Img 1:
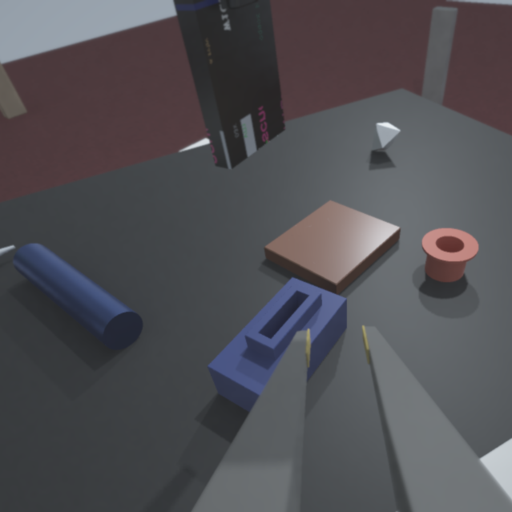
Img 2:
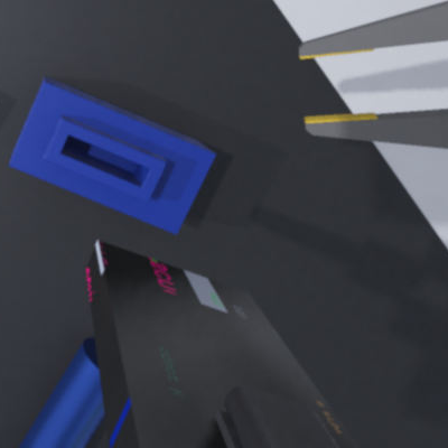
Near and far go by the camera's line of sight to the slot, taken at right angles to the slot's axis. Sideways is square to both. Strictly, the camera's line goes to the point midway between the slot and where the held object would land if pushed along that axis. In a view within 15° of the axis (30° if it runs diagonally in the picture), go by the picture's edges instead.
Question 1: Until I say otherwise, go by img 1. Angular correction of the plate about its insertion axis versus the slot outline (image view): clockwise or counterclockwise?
clockwise
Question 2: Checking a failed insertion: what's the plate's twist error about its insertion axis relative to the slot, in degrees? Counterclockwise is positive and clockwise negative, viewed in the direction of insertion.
3°
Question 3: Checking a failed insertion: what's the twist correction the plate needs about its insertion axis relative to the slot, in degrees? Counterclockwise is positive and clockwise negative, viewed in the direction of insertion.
-3°
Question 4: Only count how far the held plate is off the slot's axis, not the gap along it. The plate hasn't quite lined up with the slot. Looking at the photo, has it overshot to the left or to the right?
It has overshot to the left.
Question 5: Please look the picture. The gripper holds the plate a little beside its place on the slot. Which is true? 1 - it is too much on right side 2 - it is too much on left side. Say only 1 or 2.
2
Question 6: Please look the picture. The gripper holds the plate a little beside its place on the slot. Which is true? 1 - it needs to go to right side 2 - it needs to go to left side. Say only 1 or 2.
1
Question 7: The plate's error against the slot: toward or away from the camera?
Toward
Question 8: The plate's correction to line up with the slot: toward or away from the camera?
Away
